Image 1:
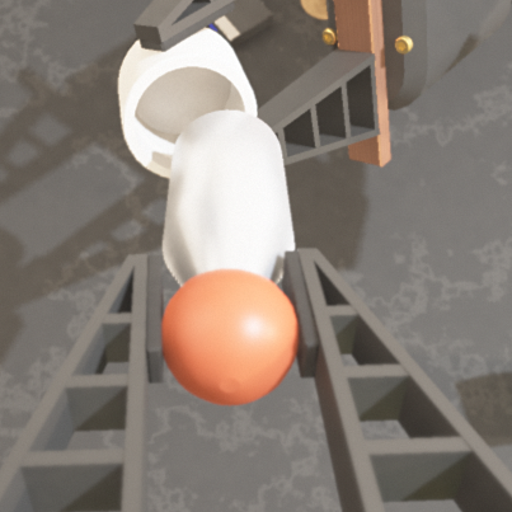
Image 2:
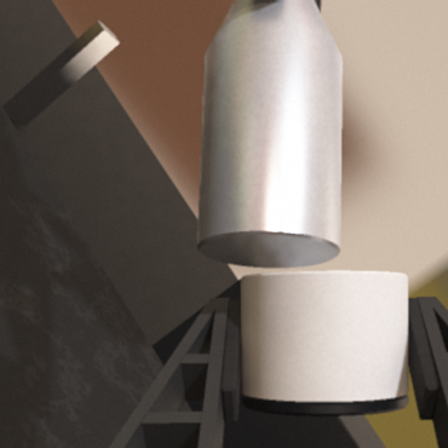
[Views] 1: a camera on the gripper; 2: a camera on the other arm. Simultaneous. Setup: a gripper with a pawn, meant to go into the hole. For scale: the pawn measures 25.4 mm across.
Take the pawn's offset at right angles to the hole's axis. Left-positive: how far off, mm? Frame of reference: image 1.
-5.4 mm

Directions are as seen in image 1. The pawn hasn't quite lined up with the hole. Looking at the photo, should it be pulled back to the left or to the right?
It should be pulled back to the left.

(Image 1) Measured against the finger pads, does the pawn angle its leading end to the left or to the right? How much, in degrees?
4° right

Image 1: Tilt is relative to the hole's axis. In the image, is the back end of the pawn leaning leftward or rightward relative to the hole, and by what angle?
Leftward, 9°

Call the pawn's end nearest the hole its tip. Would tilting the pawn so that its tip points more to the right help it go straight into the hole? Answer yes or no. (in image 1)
no

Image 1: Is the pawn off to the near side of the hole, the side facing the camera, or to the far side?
far

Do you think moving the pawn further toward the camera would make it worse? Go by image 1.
No

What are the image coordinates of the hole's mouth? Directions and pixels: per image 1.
[190, 121]

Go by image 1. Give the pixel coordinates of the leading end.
[226, 160]

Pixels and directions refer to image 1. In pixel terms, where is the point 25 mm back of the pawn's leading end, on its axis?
[227, 218]

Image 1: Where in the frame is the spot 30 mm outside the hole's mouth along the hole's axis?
[208, 187]

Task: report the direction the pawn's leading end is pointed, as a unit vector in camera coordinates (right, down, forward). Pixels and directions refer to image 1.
[0.05, -0.62, 0.78]

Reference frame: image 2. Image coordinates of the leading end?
[268, 253]

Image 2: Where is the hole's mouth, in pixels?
[323, 276]

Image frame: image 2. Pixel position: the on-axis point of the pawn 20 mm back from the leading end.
[271, 145]

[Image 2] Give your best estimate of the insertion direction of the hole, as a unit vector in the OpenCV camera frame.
[0.01, 1.00, 0.02]

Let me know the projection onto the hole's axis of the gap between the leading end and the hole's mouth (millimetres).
3.8

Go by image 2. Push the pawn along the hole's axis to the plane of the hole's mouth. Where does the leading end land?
[268, 274]

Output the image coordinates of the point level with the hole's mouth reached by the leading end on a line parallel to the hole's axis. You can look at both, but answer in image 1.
[224, 152]
